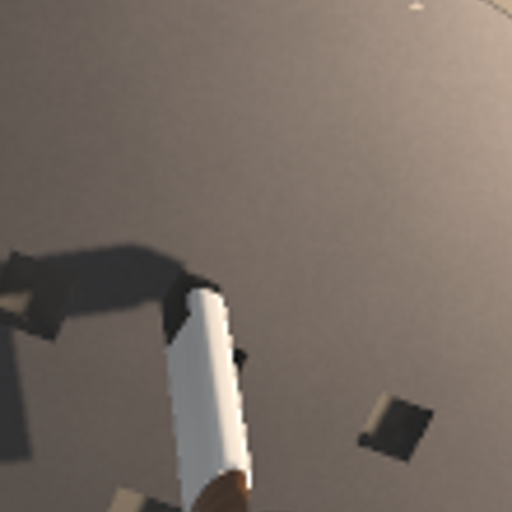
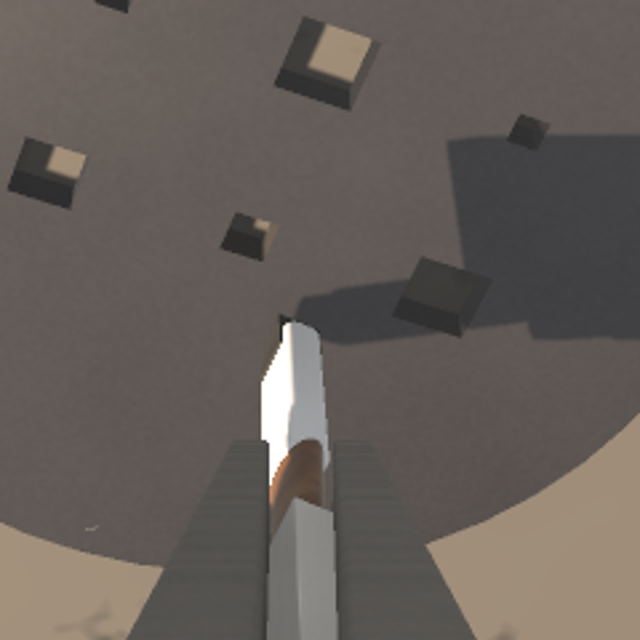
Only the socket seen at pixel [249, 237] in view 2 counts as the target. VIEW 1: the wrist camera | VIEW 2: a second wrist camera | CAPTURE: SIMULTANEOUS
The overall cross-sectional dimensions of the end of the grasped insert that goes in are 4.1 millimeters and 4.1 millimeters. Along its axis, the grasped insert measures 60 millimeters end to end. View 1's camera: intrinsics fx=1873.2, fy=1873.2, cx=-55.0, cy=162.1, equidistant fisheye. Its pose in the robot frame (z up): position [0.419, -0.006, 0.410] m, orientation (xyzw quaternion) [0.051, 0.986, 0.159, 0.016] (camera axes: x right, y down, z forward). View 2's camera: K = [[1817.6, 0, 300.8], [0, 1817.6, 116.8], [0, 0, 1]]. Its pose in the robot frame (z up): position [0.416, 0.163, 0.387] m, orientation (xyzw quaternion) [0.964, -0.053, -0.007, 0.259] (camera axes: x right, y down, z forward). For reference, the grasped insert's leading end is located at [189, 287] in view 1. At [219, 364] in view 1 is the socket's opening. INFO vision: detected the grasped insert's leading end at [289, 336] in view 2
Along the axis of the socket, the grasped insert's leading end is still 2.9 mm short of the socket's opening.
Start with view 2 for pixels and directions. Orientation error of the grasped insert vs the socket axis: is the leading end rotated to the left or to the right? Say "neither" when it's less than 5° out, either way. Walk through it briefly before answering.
Leading end at [289, 336]
30 mm back along its center line: [296, 486]
If it were straight, that would be at [293, 566]
The difference has a component of 2.6 px to the right
At about 12.82 px/mm, that's 2.6 / 12.82 = 0.2 mm
Its back end leans asin(0.2 / 30) = 0° that way
So: neither
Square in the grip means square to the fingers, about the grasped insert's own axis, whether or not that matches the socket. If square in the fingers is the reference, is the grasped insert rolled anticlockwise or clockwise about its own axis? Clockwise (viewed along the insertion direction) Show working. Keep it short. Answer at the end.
Across its leading end, its midline runs from [274, 330] to [304, 342]
Square in the fingers, that would run from [273, 336] to [306, 336]
So it's rolled about 25° clockwise
So: clockwise
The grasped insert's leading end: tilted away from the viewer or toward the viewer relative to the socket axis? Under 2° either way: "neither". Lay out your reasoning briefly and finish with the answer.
If it were straight, the grasped insert would be seen about 37° from end-on
It's seen about 23° from end-on
Its back end leans 37 - 23 = 14° toward the viewer, so its leading end points away from the viewer
So: away
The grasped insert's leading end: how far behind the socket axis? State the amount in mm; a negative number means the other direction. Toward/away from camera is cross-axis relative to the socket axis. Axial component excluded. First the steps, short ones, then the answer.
View 2: leading end at [289, 336], socket at [249, 237]
View 1: leading end at [189, 287], socket at [219, 364]
Let g be the gap along the axis, d the offset away from view 2's camera, and s the offset to the right in view 2
s ≈ 3.7 mm
In view 2 it looks 9.1 mm out along the axis: 0.56 g + 0.83 d - 0.02 s = 9.1
In view 1 it looks -7.6 mm out along the axis: 0.43 g - 0.86 d - 0.28 s = -7.6
Solving: g = 2.9 mm, d = 9.1 mm
So: 9.1
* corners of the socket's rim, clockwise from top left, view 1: [208, 338], [249, 353], [230, 391], [190, 376]
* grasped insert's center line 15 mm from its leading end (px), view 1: [203, 391]
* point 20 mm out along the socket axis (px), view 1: [247, 461]
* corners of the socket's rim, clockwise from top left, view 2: [235, 211], [279, 225], [263, 262], [219, 248]
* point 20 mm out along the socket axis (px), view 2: [247, 372]
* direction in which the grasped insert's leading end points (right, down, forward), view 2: [-0.02, -0.27, 0.96]
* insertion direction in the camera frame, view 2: [-0.01, -0.50, 0.87]
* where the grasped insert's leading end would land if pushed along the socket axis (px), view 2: [289, 317]
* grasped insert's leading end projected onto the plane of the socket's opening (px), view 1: [186, 275]
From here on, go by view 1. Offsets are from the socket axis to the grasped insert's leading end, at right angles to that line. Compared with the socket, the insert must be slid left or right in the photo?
Right
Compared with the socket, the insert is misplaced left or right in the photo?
Left
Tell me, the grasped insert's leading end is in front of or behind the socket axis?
in front
